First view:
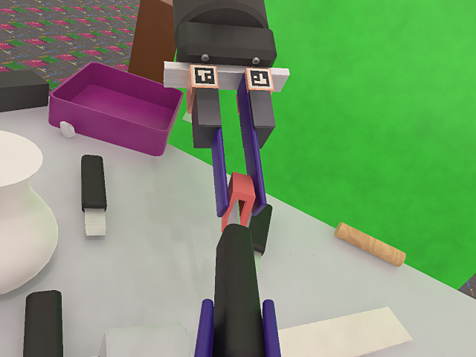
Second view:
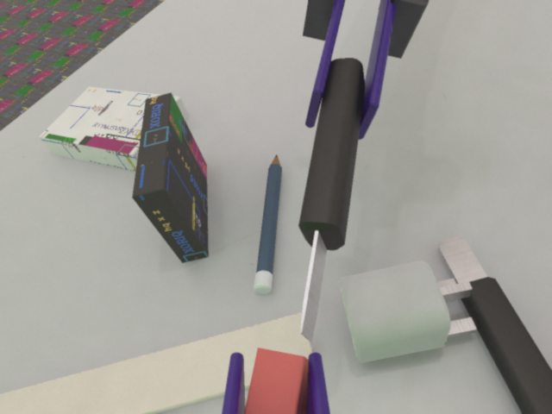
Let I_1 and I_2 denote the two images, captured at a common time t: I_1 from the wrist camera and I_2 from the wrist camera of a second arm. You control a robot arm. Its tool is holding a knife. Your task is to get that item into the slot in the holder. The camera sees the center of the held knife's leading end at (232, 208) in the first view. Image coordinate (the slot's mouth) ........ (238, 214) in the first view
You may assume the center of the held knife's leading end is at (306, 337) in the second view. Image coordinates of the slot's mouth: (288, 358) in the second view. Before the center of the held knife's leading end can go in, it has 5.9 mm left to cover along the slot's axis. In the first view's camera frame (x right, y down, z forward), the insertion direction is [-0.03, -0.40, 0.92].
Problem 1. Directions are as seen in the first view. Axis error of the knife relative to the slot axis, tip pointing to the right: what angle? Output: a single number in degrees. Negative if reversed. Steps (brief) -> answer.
Tip at (232, 208)
50 mm back along its center line: (234, 265)
If it were straight, that would be at (234, 265)
The difference has a component of 0.4 px to the right
At about 2.37 px/mm, that's 0.4 / 2.37 = 0.2 mm
Its rear end leans asin(0.2 / 50) = 0° that way
Answer: 0
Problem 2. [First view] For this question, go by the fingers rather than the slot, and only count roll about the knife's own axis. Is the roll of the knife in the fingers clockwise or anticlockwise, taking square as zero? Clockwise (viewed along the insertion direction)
clockwise
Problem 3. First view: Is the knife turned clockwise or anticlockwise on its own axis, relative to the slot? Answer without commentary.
clockwise
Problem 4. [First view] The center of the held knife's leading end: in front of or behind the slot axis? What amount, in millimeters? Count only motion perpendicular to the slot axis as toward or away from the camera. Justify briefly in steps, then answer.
The first view: tip at (232, 208), slot at (238, 214)
The second view: tip at (306, 337), slot at (288, 358)
Let g be the gap along the axis, d the offset away from the first view's camera, and s the offset to the right in the first view
s ≈ -3.0 mm
In the first view it looks -3.5 mm out along the axis: 0.49 g + 0.87 d + 0.01 s = -3.5
In the second view it looks 6.5 mm out along the axis: 1.0 g - 0.09 d + 0.01 s = 6.5
Solving: g = 5.9 mm, d = -7.3 mm
Answer: in front, 7.3 mm
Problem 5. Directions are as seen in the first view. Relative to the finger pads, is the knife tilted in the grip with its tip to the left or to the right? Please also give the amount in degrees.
left, 2 degrees
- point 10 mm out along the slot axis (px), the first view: (238, 223)
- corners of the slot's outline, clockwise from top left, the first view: (239, 200), (245, 201), (236, 228), (230, 227)
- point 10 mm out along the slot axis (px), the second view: (294, 324)
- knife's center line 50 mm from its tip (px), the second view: (329, 187)
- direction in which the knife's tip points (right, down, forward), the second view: [-0.19, 0.88, -0.43]
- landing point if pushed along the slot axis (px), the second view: (302, 359)
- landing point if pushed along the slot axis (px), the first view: (232, 203)
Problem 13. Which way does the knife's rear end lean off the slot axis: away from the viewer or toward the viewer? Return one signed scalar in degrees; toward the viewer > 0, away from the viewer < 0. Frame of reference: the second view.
0
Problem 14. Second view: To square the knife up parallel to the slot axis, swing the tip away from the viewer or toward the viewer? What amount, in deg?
0 degrees
